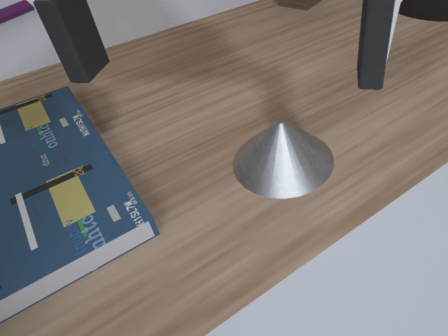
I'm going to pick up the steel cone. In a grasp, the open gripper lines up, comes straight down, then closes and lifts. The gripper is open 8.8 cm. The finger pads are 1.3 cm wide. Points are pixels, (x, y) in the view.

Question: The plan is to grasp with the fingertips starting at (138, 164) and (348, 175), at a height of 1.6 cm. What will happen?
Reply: The fingers miss it, and close on air.
